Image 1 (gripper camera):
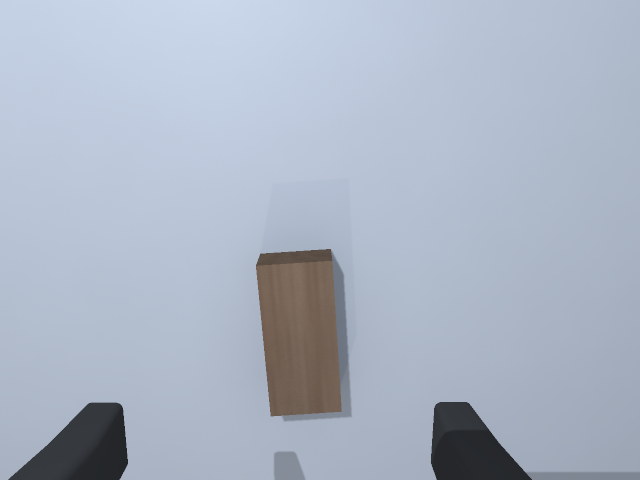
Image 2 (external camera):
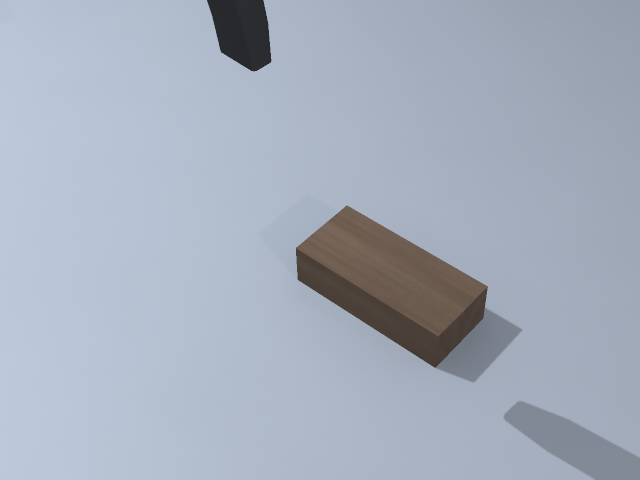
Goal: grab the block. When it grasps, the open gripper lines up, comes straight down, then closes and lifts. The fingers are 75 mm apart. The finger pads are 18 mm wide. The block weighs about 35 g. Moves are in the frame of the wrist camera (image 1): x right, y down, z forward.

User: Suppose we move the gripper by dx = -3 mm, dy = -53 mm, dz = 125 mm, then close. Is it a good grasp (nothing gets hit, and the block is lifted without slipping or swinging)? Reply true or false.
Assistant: false
